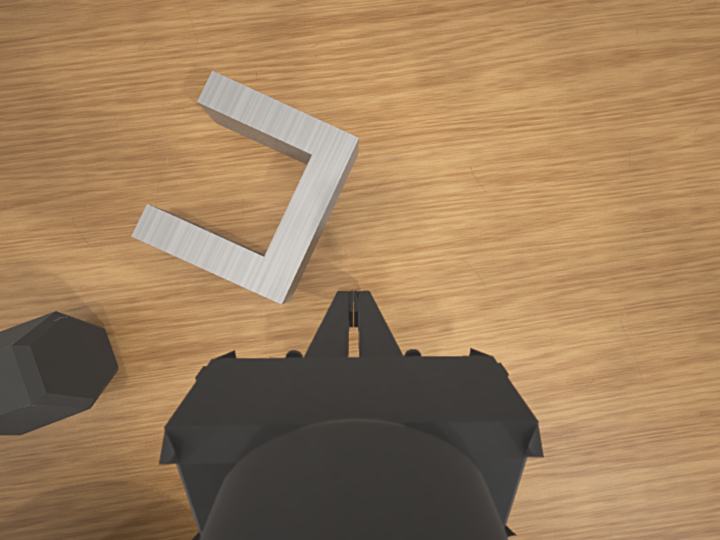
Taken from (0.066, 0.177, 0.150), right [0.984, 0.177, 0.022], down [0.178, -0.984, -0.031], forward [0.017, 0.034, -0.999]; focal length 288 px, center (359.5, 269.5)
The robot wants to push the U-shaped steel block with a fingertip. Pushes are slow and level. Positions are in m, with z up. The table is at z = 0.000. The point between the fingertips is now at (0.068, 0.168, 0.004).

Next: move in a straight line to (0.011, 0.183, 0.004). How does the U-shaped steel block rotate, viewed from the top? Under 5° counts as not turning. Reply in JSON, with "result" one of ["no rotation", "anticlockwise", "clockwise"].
{"result": "clockwise"}

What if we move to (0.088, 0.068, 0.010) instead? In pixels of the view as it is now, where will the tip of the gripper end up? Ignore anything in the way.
(358, 515)
